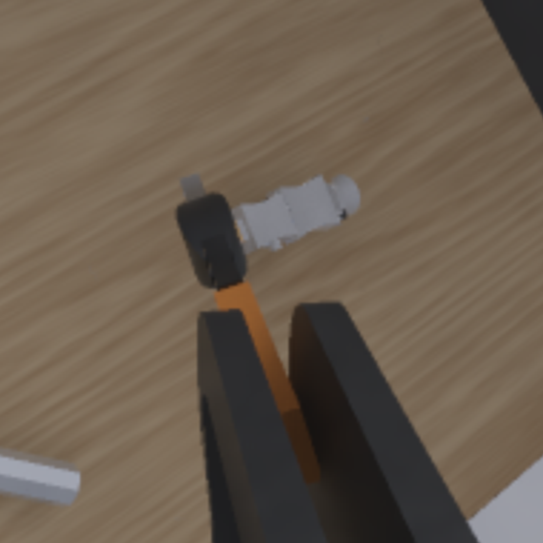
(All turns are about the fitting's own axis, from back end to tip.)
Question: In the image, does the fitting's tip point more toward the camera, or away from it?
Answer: away
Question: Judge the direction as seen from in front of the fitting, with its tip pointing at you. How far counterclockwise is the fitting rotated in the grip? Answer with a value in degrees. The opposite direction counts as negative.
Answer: -15
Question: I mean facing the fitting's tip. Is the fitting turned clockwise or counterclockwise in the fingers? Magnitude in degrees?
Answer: clockwise, 15°
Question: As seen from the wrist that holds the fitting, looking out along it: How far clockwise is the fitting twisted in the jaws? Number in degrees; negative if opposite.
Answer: -15
